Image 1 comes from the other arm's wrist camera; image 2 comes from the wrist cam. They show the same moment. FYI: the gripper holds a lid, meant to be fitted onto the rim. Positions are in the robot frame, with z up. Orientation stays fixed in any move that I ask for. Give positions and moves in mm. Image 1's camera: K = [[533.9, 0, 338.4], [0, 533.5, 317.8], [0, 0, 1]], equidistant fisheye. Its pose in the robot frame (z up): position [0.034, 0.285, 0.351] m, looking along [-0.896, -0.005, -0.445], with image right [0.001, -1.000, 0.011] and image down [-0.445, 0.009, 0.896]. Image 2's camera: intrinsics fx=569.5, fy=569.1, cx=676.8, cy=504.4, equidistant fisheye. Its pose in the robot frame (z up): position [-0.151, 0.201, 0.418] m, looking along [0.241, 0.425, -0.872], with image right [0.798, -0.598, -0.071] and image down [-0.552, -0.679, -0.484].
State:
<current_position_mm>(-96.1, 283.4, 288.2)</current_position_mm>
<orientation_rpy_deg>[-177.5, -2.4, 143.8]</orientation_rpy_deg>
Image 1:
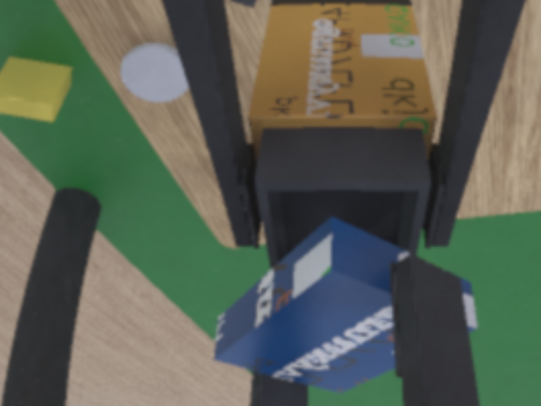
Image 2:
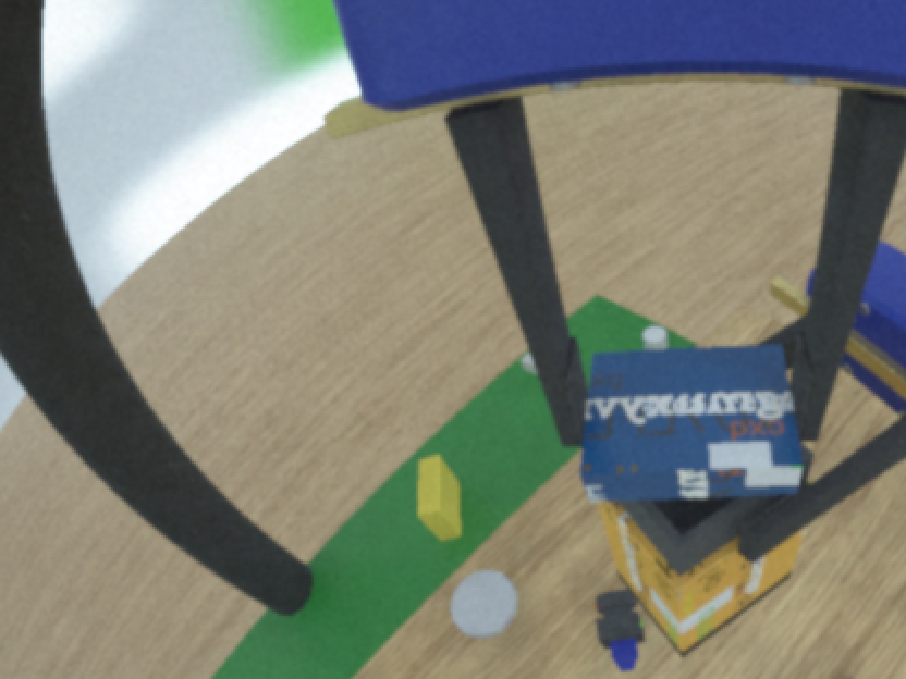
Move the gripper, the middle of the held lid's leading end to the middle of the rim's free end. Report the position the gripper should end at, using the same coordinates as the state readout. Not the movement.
(-91.5, 281.8, 275.0)

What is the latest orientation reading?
[-177.5, -2.4, 143.8]
